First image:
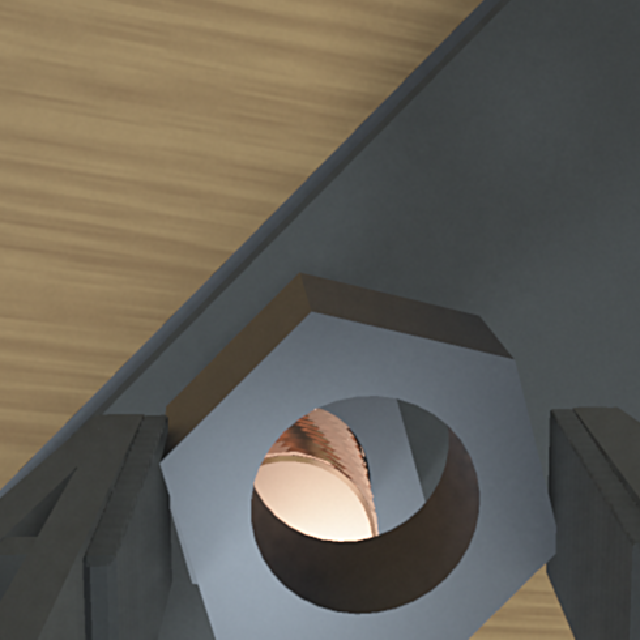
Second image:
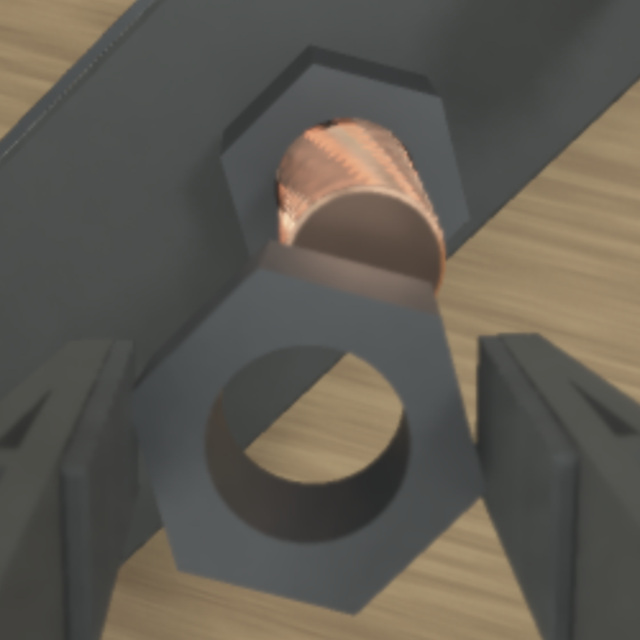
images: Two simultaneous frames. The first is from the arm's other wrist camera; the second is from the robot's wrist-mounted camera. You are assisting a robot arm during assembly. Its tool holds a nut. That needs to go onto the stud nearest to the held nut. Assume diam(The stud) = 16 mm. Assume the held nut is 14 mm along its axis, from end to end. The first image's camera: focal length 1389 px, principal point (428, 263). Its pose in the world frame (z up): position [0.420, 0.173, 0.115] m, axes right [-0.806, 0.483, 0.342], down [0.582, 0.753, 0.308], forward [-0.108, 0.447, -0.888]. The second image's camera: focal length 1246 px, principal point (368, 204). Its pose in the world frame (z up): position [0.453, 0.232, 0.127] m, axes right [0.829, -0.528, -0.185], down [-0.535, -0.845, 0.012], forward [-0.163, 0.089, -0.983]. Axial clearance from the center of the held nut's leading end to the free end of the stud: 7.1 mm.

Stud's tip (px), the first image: (287, 545)
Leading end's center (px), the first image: (348, 444)
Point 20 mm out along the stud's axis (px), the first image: (281, 616)
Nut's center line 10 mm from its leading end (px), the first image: (361, 488)
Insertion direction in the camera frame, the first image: [-0.08, -0.05, 1.00]
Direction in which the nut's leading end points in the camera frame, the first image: [-0.15, -0.20, 0.97]
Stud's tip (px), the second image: (365, 265)
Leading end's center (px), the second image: (313, 395)
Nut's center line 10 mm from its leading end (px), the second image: (309, 431)
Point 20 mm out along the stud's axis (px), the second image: (385, 350)
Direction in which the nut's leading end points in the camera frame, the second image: [-0.01, -0.14, 0.99]
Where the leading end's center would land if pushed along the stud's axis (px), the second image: (310, 364)
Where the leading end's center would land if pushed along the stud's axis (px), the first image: (346, 429)
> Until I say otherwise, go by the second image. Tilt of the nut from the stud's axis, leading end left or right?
Right
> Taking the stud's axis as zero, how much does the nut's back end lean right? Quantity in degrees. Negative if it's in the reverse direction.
-3
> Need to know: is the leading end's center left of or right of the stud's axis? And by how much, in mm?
Left, 6.5 mm
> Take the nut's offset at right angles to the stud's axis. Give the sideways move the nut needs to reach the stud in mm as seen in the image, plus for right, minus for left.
+6.5 mm
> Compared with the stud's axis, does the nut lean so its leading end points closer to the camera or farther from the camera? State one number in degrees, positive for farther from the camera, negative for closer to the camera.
9
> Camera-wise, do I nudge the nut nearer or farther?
nearer
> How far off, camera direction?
9.0 mm too far from the camera.
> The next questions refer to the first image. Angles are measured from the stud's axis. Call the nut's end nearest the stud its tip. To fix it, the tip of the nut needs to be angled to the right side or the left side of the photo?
It needs to be angled to the right side.
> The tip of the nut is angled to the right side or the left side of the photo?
It is angled to the left side.
